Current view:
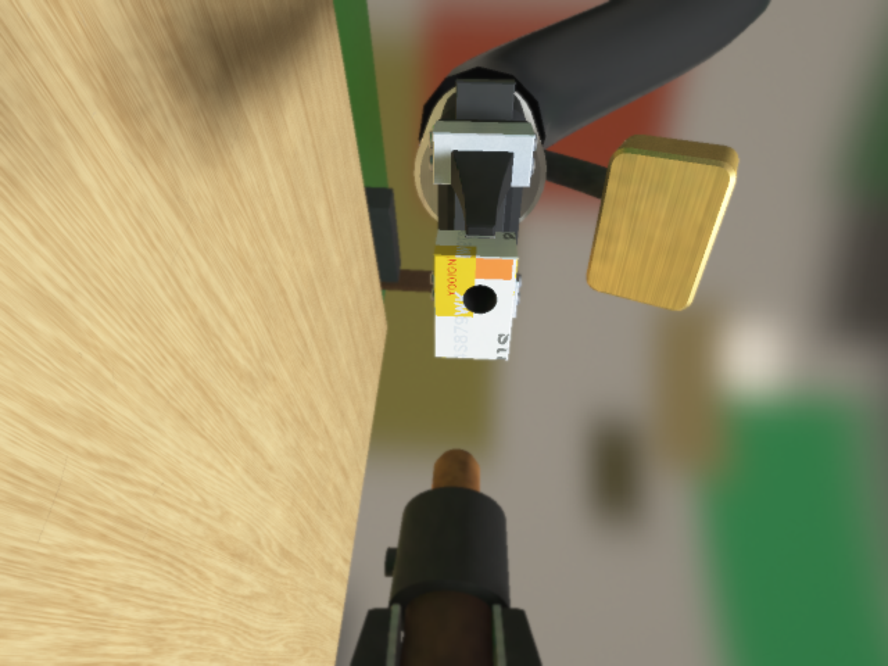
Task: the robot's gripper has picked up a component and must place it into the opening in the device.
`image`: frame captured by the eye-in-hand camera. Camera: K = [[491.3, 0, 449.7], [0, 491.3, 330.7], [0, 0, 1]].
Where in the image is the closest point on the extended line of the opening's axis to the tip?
(477, 472)

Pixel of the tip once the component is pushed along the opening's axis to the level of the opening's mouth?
(466, 290)

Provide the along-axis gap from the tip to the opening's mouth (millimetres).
59 mm

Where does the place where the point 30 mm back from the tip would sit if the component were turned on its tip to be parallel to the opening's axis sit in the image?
(446, 646)

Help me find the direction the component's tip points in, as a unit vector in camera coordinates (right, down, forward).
[0.05, -0.54, 0.84]

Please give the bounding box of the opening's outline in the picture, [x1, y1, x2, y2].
[463, 285, 496, 313]

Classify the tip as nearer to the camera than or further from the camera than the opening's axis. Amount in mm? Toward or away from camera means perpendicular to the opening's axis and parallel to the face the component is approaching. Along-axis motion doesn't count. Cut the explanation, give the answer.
nearer, 3 mm

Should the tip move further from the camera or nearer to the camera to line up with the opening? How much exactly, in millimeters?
further, 3 mm

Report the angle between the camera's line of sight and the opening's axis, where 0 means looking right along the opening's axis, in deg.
32°

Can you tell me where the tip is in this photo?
(457, 461)

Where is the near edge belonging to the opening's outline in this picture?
(480, 285)

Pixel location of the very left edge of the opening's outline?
(463, 299)

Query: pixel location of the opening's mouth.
(480, 299)

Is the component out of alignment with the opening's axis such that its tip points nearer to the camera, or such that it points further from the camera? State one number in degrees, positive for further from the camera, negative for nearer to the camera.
+4

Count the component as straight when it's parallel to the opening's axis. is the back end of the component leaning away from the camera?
no

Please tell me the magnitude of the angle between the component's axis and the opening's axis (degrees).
4°
